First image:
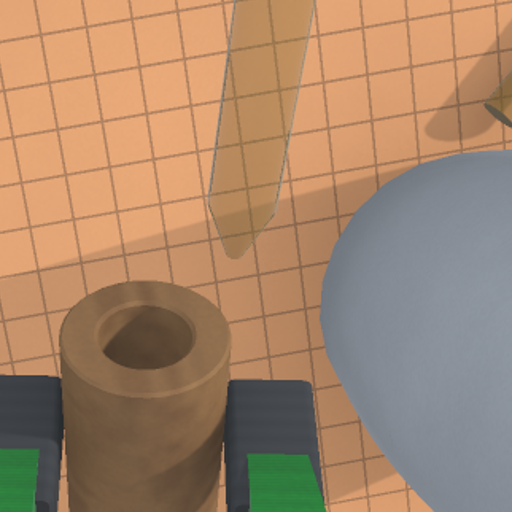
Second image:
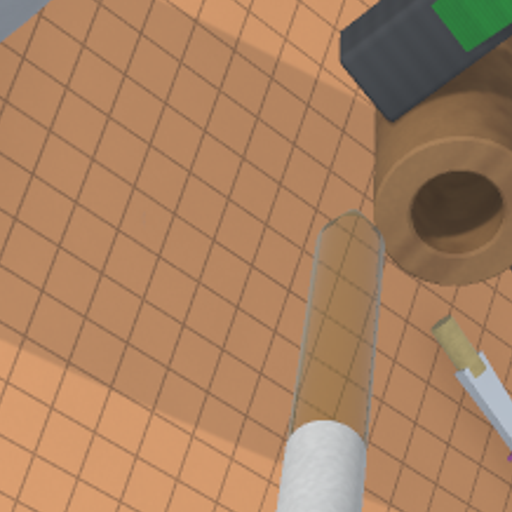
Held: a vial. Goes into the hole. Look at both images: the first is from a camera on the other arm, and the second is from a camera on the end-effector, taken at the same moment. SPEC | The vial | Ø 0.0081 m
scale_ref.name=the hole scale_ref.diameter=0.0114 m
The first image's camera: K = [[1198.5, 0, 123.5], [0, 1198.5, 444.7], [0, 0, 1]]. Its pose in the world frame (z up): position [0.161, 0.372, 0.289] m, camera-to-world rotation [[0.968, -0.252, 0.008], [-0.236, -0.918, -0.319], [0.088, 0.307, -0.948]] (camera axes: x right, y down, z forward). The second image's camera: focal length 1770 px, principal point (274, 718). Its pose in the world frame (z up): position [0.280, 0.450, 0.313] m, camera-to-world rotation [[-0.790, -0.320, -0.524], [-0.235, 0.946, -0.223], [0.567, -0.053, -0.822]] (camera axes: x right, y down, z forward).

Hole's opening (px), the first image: (145, 334)
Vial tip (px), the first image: (234, 253)
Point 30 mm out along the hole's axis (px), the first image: (147, 113)
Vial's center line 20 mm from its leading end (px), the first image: (257, 107)
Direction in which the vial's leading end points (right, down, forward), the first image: [-0.06, 0.67, 0.74]
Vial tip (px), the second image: (353, 216)
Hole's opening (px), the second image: (457, 215)
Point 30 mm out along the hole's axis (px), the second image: (463, 360)
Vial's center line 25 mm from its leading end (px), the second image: (340, 329)
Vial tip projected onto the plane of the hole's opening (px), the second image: (354, 190)
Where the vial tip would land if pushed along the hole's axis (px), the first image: (231, 292)

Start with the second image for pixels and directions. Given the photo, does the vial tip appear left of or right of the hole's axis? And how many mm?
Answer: 12.5 mm left

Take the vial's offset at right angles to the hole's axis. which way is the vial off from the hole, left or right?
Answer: left

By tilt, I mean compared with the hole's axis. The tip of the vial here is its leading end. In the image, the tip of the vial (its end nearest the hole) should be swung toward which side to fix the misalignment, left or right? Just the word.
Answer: left

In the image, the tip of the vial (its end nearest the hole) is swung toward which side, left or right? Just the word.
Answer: right

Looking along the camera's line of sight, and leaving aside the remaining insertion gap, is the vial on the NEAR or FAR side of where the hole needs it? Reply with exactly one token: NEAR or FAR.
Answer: NEAR

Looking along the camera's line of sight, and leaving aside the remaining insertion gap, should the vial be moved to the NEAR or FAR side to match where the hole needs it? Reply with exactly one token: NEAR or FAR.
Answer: FAR

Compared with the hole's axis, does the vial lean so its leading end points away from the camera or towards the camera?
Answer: Away

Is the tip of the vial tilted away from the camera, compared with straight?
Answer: Yes

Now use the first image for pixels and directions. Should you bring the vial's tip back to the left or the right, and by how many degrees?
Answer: The right, 4°
